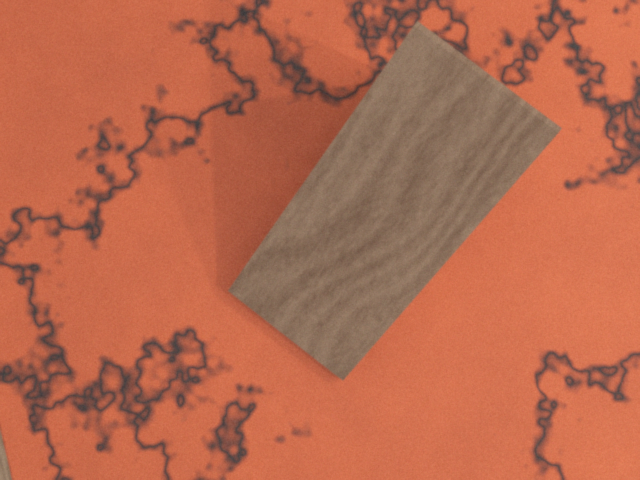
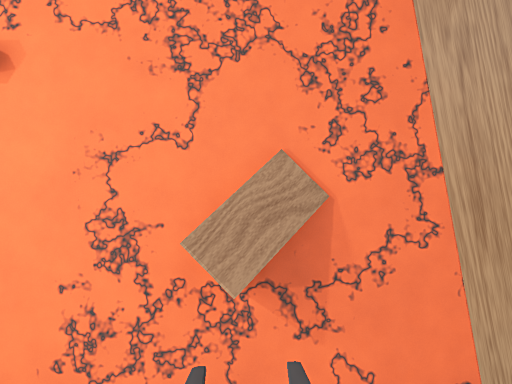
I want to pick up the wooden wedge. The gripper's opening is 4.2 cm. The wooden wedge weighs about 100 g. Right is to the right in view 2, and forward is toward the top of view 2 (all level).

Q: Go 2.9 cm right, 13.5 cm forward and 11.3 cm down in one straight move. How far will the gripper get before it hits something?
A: All the way
